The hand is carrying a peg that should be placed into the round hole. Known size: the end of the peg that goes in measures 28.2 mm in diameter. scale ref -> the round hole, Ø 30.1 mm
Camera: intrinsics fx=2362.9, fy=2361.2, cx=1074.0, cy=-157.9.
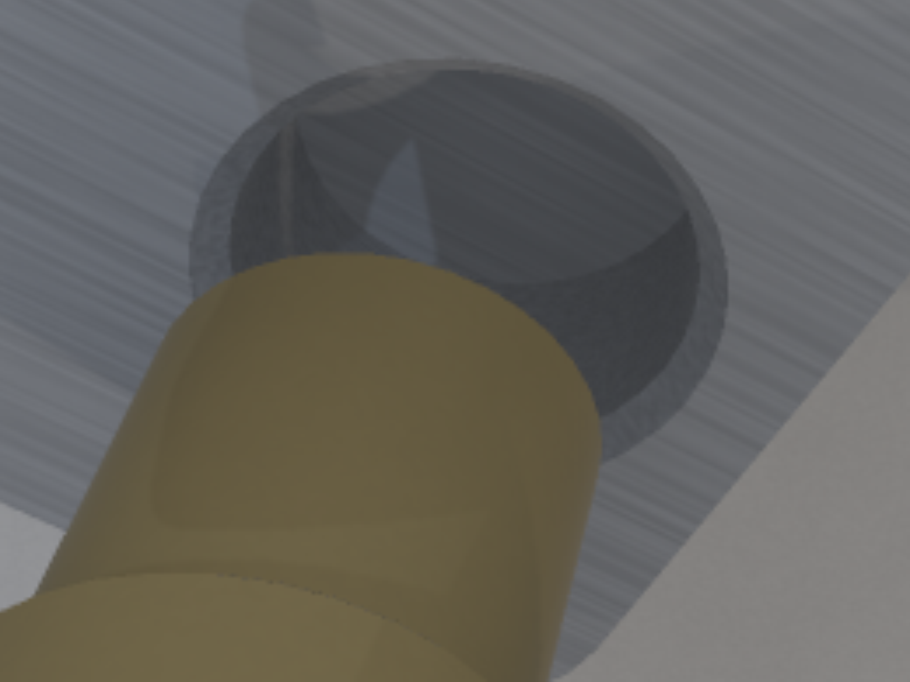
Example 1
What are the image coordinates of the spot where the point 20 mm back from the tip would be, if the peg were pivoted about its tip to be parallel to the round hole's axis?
(313, 641)
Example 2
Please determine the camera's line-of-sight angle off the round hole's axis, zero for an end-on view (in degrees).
37.8°
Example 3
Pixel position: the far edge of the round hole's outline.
(410, 459)
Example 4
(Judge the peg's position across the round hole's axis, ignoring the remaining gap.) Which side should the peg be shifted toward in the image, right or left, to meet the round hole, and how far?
Right, 2.5 mm
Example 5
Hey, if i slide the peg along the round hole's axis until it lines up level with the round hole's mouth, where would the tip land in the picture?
(399, 356)
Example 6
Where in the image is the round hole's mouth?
(461, 284)
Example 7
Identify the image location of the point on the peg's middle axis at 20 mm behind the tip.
(293, 655)
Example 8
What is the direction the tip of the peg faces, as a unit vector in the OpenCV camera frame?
[0.00, -0.49, 0.87]
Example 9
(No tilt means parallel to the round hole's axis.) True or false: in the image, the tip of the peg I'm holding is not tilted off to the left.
True
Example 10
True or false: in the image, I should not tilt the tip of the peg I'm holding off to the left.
False
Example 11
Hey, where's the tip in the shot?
(384, 407)
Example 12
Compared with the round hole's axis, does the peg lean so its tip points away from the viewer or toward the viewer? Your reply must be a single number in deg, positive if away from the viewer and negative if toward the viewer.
-4.0
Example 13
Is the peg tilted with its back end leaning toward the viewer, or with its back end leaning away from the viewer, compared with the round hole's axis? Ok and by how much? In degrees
away, 4.0°
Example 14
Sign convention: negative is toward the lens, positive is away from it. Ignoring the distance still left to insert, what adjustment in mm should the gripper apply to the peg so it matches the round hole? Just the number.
-6.8
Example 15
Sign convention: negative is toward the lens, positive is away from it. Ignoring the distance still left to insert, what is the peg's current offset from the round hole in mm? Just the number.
6.8
